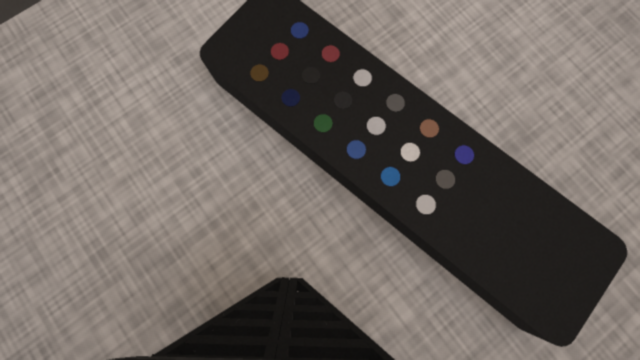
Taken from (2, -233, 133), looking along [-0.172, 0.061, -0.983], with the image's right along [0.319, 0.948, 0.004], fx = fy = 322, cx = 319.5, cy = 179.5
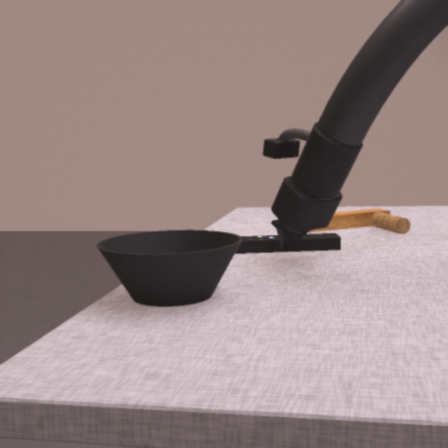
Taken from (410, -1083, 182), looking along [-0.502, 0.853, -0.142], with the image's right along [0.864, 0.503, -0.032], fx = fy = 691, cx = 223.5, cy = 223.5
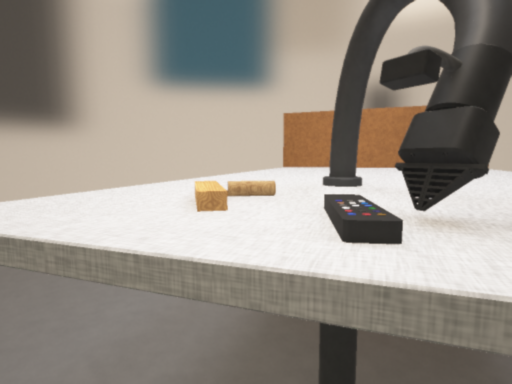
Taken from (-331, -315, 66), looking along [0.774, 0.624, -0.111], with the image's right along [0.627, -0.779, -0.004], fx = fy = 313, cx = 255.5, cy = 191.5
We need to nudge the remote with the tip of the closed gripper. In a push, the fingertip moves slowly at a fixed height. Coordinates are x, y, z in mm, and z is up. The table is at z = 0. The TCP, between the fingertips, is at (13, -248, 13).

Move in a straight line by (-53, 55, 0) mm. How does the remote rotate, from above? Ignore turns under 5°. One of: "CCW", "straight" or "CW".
CW

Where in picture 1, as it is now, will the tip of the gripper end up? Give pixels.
(381, 104)

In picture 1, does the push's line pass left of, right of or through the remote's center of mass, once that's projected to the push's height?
Left of it
